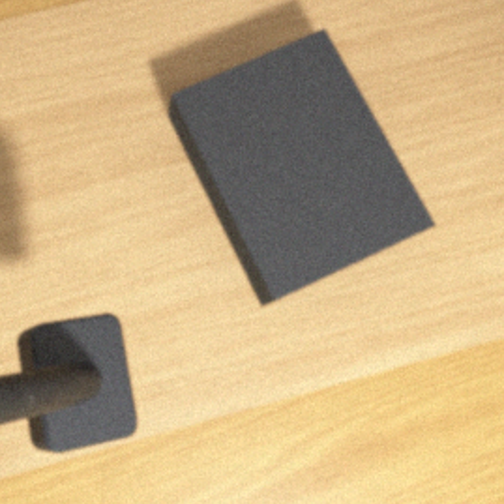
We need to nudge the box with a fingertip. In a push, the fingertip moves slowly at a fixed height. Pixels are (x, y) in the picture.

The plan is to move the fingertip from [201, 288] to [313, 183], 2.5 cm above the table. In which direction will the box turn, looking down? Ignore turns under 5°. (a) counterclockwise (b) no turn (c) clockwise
a
